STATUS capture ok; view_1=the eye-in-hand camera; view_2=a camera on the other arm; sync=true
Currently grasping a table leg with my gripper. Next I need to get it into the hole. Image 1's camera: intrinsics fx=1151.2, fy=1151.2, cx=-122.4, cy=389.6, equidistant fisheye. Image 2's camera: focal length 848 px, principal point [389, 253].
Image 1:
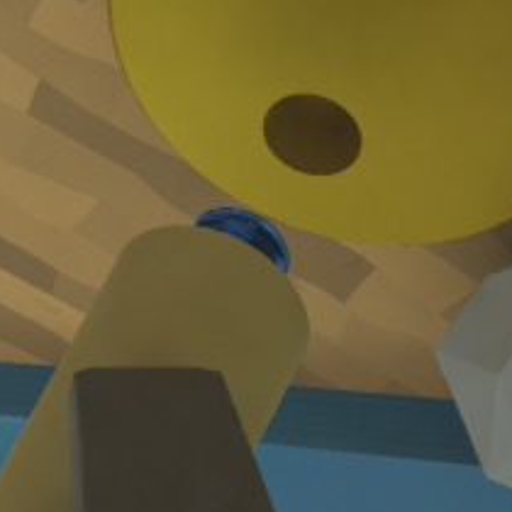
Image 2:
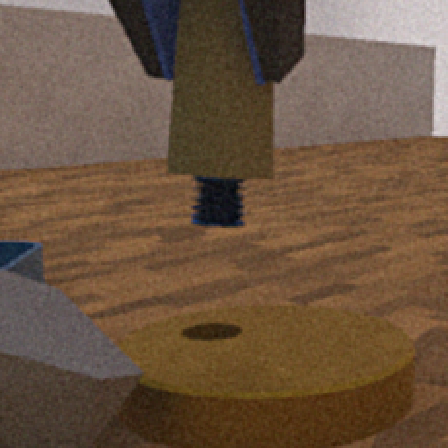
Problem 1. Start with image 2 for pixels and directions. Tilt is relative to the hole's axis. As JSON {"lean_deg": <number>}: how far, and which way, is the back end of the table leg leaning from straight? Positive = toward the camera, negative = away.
{"lean_deg": -4}
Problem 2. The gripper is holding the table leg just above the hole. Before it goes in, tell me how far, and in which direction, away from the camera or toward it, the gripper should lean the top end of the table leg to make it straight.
4 degrees, toward the camera
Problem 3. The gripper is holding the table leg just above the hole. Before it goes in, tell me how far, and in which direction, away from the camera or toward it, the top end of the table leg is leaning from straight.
4 degrees, away from the camera
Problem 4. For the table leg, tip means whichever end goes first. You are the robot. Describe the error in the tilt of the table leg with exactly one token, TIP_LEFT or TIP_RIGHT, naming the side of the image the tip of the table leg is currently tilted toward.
TIP_LEFT
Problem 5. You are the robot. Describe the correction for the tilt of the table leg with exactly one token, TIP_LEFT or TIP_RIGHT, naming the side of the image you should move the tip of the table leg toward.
TIP_RIGHT
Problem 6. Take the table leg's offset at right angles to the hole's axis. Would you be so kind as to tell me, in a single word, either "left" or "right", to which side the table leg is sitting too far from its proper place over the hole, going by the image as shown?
right
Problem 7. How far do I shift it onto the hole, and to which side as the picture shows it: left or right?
2.4 mm to the left
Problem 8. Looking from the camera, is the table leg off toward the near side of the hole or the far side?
Far side
